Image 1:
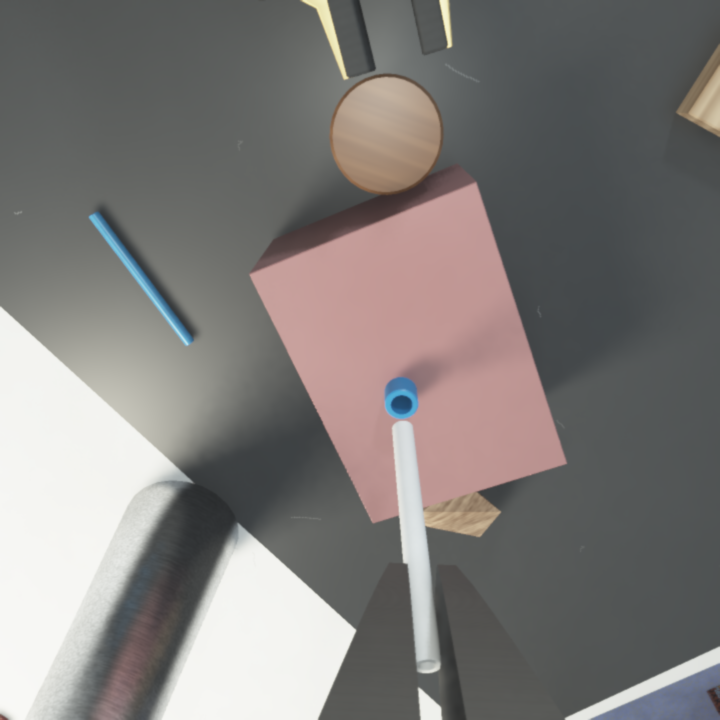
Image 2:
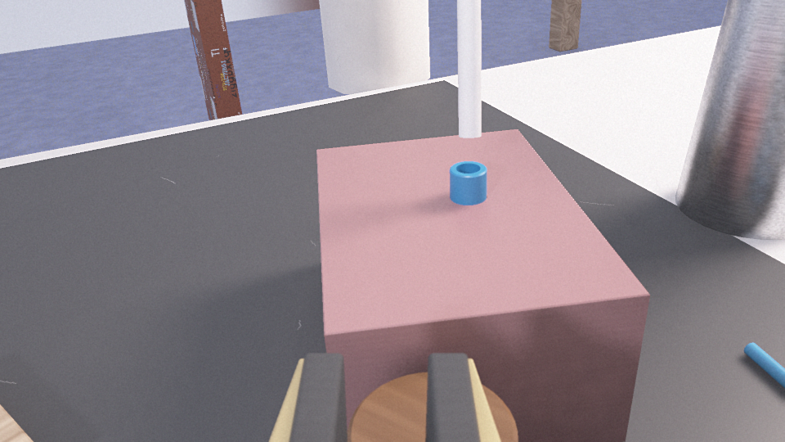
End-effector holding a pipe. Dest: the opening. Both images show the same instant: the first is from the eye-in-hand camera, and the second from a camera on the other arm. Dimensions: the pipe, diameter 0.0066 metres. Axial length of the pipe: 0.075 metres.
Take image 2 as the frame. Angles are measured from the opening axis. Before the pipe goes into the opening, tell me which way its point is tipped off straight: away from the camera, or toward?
Toward
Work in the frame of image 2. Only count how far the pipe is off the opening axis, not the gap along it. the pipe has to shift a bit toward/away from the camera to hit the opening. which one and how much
toward, 4 mm
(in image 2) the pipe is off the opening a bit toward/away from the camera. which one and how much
away, 4 mm
